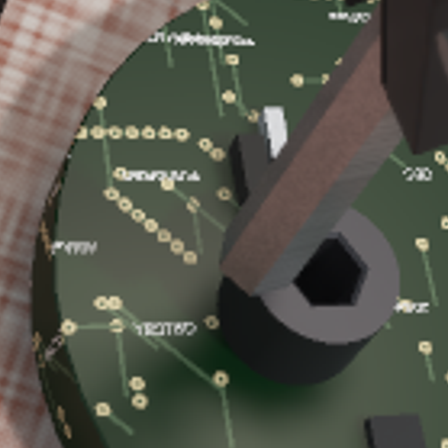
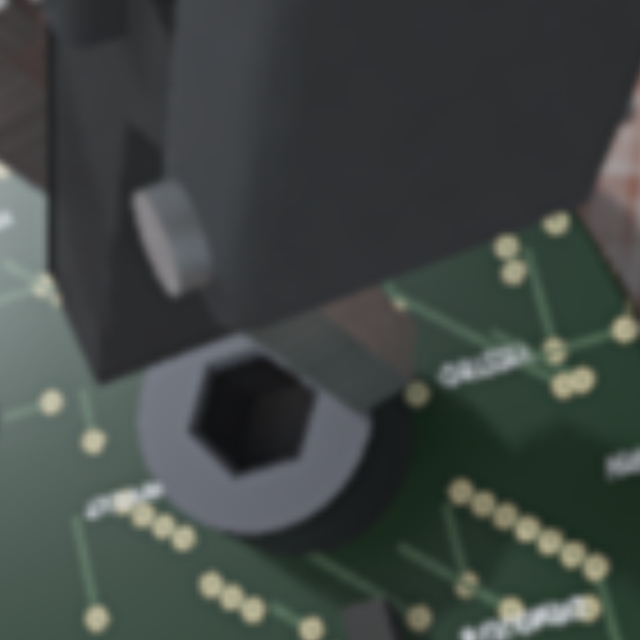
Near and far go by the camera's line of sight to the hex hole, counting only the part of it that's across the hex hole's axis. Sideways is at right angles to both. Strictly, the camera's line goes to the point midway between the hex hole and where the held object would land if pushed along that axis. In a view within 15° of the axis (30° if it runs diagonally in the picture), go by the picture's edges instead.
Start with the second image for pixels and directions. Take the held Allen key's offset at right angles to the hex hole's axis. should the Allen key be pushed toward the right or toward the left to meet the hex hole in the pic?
toward the left

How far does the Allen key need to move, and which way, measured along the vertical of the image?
3.1 mm toward the bottom

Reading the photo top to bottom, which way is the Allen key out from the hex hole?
Toward the top

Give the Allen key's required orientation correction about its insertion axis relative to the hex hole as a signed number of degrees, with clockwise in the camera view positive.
12°
